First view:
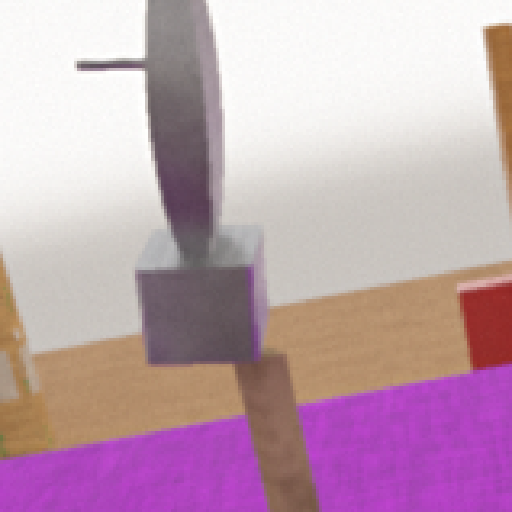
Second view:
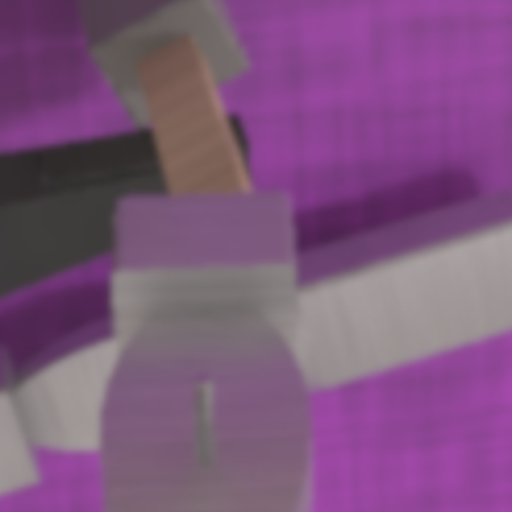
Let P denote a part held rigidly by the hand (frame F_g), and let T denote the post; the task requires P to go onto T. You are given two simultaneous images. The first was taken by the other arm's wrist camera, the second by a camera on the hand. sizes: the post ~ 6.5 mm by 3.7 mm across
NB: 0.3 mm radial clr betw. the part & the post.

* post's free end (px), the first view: [257, 353]
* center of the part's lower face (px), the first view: [210, 339]
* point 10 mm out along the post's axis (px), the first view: [235, 258]
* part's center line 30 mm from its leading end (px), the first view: [179, 28]
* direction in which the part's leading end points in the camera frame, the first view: [0.04, 0.88, 0.47]
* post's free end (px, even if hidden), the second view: [235, 270]
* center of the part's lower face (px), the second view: [205, 247]
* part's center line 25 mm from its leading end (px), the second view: [206, 466]
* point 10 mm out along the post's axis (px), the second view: [254, 331]
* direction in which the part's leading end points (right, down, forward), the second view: [-0.04, -0.45, 0.89]
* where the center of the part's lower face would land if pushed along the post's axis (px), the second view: [200, 231]
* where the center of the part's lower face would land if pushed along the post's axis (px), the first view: [216, 367]

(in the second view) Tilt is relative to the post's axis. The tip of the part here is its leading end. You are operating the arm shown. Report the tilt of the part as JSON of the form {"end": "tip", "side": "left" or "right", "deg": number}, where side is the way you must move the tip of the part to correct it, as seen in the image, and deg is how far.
{"end": "tip", "side": "left", "deg": 10}

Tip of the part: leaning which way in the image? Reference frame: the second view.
Right

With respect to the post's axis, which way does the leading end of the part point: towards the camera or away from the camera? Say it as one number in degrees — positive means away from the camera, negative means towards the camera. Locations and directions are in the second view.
-7

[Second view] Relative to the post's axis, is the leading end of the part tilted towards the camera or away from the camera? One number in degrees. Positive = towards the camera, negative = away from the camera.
7

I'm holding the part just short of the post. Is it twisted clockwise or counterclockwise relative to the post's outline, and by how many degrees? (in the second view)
Clockwise, 26 degrees.

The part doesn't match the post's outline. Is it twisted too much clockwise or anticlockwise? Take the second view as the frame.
clockwise

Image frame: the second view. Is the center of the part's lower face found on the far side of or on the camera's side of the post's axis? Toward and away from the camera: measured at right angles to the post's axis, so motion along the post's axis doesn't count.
camera's side

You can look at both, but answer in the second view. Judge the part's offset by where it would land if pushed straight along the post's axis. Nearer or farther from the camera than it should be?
nearer

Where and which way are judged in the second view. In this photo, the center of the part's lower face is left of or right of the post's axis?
left

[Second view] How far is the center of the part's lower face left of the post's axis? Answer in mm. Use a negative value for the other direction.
2

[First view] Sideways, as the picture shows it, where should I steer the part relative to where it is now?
Further right

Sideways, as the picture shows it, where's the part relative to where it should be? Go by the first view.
Too far left

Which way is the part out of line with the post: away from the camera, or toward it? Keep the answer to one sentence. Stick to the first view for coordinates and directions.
It is out of line toward the camera.

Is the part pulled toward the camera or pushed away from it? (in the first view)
pulled
